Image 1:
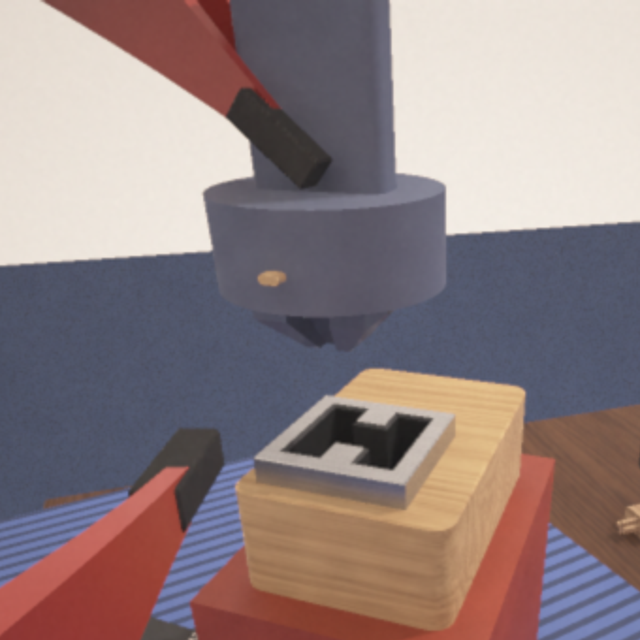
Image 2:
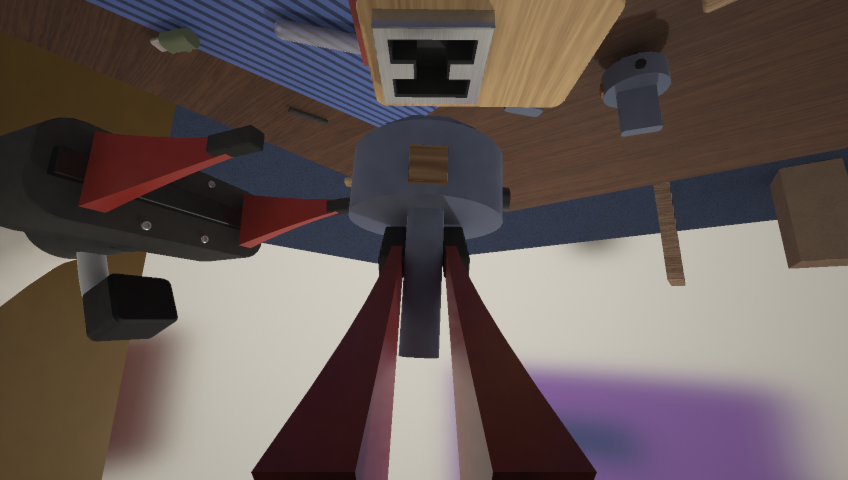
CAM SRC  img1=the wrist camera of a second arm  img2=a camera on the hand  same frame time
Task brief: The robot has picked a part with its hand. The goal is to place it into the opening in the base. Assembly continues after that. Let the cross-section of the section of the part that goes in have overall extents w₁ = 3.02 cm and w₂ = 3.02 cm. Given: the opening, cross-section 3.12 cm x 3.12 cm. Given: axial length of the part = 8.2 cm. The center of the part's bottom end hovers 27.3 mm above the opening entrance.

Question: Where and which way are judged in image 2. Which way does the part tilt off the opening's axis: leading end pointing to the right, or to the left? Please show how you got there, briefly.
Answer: Leading end at x=430, y=125
50 mm back along its center line: x=423, y=254
If it were straight, that would be at x=428, y=254
The difference has a component of 5.1 px to the left
At about 2.87 px/mm, that's 5.1 / 2.87 = 1.8 mm
Its rear end leans asin(1.8 / 50) = 2° that way, so its leading end points to the right
Answer: right
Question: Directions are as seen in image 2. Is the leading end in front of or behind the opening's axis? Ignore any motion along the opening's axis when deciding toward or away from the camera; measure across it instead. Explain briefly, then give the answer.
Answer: Image 2: leading end at x=430, y=125, opening at x=431, y=71
Image 1: leading end at x=338, y=341, opening at x=360, y=433
Let g be the gap along the axis, d the offset away from image 2's camera, and s the offset to the right in image 2
s ≈ -0.4 mm
In image 2 it looks 18.2 mm out along the axis: 0.77 g + 0.63 d = 18.2
In image 1 it looks 25.1 mm out along the axis: 0.89 g - 0.19 d + 0.41 s = 25.1
Solving: g = 27.4 mm, d = -4.6 mm
Answer: in front
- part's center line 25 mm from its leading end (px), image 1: x=330, y=245
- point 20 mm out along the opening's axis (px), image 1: x=356, y=368
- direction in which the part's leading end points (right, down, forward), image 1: [0.01, 0.86, 0.51]
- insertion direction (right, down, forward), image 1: [0.00, 0.88, 0.48]
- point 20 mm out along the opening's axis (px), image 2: x=431, y=115
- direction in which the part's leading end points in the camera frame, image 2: [0.05, -0.97, 0.22]
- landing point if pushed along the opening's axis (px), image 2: x=430, y=63
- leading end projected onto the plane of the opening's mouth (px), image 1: x=344, y=432
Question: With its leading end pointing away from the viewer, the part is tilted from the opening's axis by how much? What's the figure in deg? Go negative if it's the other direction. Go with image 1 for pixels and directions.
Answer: 2
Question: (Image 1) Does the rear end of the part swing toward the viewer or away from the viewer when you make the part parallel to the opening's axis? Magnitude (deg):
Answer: 2° away
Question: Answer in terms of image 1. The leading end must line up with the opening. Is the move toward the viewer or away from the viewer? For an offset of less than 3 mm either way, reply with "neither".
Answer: neither
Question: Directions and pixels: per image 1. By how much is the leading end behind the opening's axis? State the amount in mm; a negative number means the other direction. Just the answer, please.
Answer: 1.6
